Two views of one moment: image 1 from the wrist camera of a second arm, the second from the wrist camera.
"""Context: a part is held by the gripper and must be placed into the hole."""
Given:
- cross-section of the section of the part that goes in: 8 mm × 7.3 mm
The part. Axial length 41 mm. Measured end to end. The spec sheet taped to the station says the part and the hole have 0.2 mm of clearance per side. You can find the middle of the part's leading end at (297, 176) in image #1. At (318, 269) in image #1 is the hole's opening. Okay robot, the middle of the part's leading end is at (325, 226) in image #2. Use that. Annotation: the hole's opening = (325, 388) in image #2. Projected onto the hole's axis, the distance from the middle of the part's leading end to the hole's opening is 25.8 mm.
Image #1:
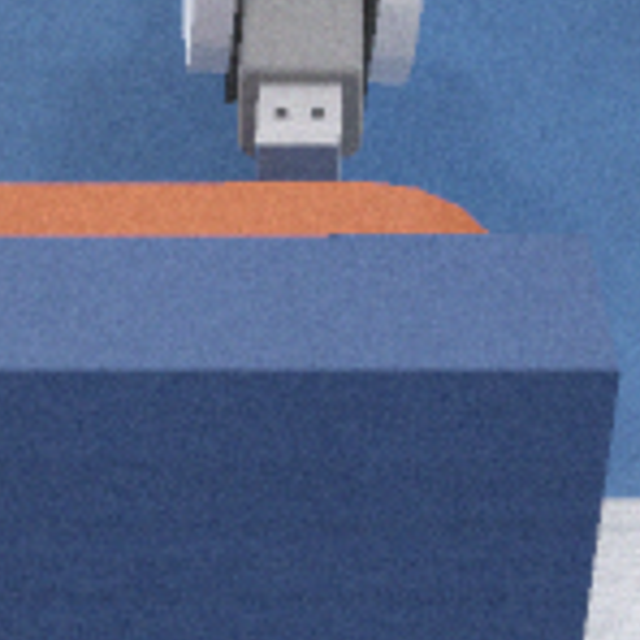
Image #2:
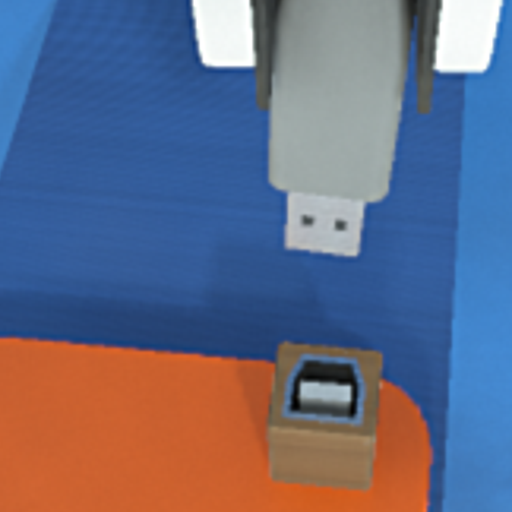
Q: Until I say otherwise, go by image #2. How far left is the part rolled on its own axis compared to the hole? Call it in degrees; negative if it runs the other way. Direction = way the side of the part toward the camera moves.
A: 1
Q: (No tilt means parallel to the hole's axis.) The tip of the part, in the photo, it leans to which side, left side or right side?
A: left
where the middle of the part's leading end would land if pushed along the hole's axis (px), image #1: (307, 331)
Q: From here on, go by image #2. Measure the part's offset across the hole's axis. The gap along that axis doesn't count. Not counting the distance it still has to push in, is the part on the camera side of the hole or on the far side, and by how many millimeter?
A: On the far side, 6.4 mm.
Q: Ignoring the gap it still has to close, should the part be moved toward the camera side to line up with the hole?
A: Yes
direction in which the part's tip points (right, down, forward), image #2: [-0.05, 0.59, 0.81]
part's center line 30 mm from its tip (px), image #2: (343, 37)
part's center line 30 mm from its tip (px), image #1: (303, 31)
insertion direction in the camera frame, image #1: [-0.04, 0.60, -0.80]
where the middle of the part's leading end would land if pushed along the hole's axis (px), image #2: (324, 344)
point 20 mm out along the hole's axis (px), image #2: (326, 303)
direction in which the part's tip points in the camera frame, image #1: [-0.09, 0.60, -0.80]
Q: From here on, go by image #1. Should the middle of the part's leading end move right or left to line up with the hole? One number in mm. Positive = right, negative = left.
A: 1.3
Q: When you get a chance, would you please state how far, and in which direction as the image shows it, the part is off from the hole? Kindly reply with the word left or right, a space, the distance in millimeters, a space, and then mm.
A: left 1.3 mm
